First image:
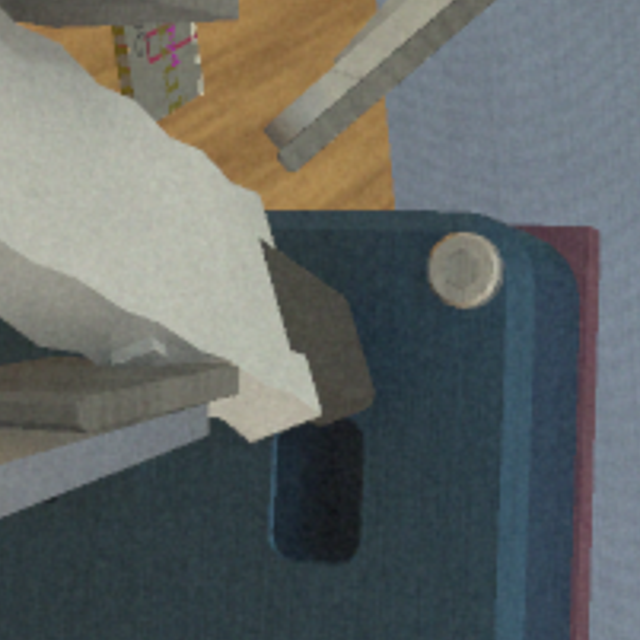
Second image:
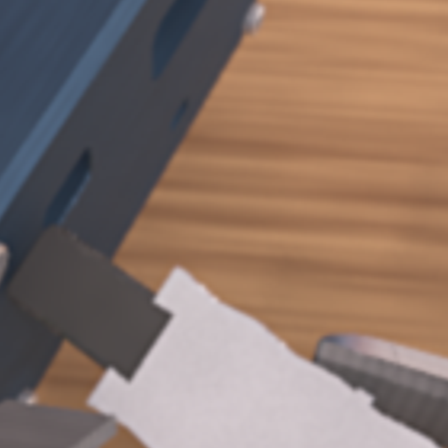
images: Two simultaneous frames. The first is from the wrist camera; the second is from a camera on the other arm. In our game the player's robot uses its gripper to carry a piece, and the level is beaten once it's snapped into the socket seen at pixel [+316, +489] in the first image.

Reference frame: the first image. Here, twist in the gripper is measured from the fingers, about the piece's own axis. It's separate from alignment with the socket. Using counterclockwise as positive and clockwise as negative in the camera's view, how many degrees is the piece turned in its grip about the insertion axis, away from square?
+23°

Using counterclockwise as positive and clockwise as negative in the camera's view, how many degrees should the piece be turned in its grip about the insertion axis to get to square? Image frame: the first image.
-23°

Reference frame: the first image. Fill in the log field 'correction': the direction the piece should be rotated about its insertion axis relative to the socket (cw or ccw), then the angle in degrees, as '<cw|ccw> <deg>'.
cw 23

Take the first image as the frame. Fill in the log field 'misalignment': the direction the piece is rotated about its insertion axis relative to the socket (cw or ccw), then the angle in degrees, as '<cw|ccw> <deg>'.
ccw 23

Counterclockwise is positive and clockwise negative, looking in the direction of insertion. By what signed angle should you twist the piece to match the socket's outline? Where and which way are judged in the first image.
-23°

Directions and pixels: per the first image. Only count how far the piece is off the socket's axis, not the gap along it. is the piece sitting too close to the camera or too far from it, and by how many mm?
too close to the camera, 1.3 mm

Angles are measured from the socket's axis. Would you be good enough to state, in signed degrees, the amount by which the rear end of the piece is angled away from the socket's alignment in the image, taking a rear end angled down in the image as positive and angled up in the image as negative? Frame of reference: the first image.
-10°

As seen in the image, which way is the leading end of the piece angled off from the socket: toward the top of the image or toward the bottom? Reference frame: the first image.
bottom

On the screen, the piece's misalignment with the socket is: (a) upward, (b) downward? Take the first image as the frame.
(a) upward

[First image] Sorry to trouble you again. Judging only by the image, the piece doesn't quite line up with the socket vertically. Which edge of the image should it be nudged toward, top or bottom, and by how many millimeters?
Bottom, 11.3 mm
